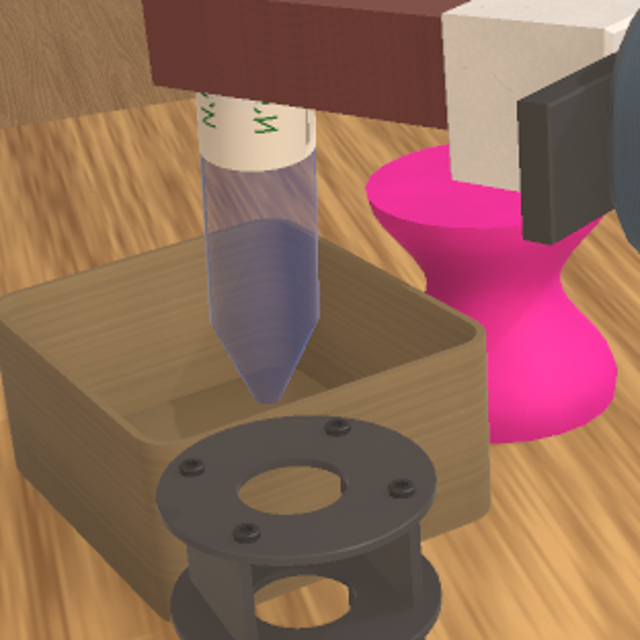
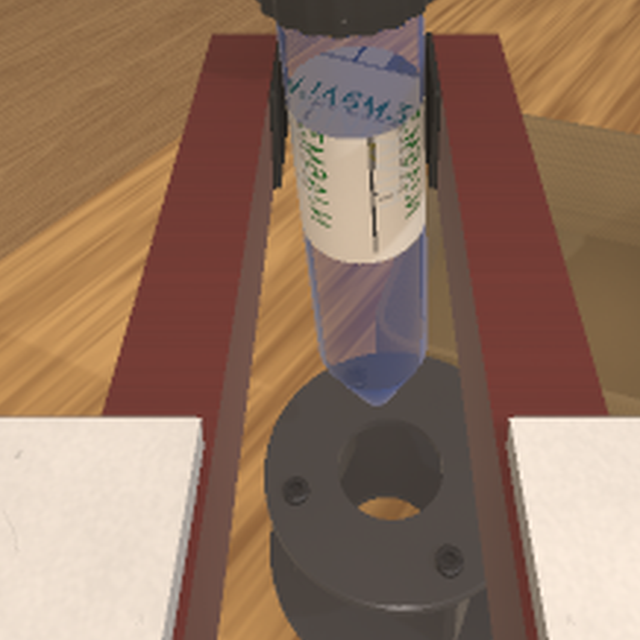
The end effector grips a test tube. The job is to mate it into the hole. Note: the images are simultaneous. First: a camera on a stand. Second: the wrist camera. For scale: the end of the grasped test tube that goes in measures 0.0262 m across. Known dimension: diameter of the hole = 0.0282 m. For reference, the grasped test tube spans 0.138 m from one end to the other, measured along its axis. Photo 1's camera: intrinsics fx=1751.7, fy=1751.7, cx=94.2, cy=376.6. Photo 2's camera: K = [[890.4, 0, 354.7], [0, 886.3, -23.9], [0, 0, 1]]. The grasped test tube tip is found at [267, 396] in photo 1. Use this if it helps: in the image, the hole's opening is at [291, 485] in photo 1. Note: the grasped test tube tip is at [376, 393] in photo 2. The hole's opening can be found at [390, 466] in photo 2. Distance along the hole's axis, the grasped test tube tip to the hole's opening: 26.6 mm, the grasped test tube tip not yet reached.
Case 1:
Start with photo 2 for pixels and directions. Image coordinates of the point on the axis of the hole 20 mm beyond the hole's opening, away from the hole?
[391, 417]
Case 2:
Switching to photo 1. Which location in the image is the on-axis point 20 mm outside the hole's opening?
[285, 416]
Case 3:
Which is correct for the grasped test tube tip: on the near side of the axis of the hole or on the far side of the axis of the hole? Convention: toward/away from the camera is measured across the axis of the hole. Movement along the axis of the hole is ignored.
near side
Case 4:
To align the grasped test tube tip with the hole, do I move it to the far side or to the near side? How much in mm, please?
1.3 mm to the far side
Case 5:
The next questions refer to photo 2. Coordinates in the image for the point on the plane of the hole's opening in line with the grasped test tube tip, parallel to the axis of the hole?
[375, 459]
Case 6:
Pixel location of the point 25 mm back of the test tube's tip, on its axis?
[372, 335]
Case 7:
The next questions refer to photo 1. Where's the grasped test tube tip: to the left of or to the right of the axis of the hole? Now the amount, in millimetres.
4.1 mm left
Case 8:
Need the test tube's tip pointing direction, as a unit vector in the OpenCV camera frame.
[0.09, 0.83, 0.54]
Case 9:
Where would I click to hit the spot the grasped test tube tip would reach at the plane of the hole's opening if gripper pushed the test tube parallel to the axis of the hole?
[276, 489]
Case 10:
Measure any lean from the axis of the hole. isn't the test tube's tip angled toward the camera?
no
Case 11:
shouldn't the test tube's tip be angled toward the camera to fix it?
yes
